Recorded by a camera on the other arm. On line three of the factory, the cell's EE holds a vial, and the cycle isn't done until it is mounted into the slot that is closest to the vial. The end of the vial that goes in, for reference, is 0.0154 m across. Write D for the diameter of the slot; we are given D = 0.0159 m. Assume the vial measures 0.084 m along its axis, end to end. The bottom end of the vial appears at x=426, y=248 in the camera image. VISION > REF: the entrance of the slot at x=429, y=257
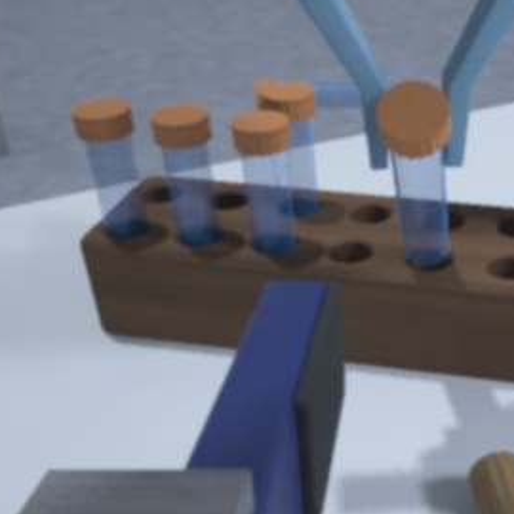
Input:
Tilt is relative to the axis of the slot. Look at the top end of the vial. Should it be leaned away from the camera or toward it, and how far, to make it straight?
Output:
Away from the camera, 34 degrees
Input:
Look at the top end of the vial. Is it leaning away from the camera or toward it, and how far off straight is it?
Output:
Toward the camera, 34 degrees
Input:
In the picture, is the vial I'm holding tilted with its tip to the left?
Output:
No
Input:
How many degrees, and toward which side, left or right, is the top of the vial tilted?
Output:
2 degrees, left
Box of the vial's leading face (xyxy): [406, 230, 445, 266]
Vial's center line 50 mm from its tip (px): x=419, y=176
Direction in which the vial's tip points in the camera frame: [0.03, 0.38, 0.92]
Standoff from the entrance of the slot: 4 mm
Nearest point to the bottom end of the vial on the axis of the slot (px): x=429, y=247
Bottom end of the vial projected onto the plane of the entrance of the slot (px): x=426, y=257
